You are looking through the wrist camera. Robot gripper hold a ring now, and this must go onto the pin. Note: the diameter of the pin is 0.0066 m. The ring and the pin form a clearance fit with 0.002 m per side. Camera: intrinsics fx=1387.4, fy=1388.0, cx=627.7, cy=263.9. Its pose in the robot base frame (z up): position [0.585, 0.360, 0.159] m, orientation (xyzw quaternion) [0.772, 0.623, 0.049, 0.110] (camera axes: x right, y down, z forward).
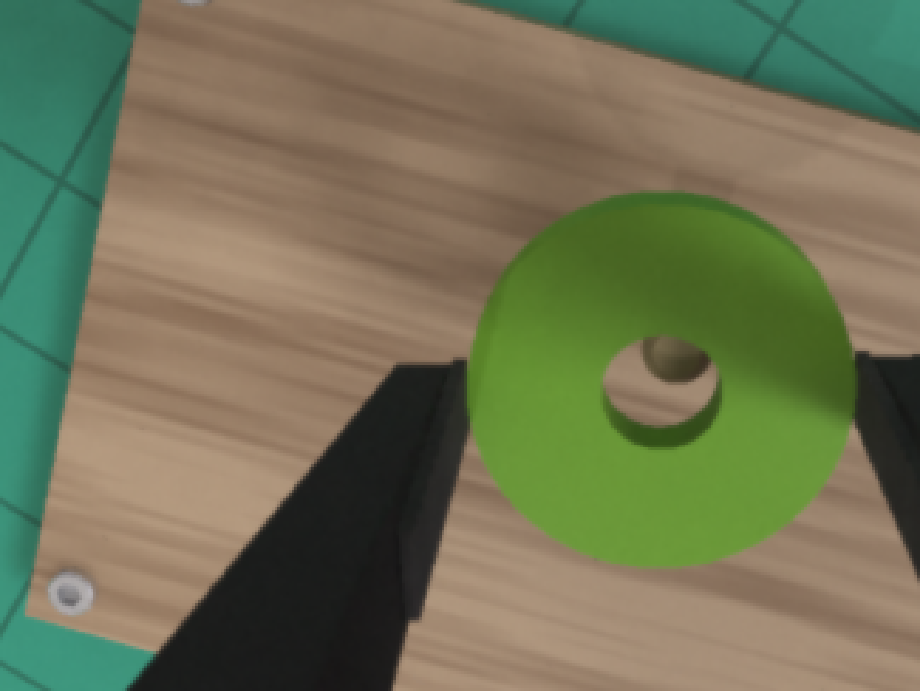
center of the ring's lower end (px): (660,371)
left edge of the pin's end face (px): (652,351)
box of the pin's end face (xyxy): [652, 330, 700, 376]
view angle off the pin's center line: 17.2°
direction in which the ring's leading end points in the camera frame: [-0.01, -0.28, 0.96]
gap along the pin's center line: 2 mm
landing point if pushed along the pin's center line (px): (660,365)
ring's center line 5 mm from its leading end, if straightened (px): (657,389)
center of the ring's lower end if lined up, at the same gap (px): (676,360)
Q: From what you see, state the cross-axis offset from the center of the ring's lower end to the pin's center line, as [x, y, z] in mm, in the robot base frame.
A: [-0.8, 1.6, 0.0]
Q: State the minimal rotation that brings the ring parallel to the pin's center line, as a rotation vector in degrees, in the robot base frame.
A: [3, -4, 0]
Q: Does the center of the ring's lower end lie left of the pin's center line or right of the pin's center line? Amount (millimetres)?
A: 1 mm left
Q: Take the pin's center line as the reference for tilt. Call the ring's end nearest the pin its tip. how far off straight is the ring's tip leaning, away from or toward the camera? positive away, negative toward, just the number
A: -2.6°
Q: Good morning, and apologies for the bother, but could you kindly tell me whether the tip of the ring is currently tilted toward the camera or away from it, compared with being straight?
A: Toward
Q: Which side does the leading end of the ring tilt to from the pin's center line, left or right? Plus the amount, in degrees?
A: 4.1° left
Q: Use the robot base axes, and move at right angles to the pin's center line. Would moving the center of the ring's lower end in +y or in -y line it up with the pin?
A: +y
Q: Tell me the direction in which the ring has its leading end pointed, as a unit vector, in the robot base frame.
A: [-0.07, -0.05, -1.00]
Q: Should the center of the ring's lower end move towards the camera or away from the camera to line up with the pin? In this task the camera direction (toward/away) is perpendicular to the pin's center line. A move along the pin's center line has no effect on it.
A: towards
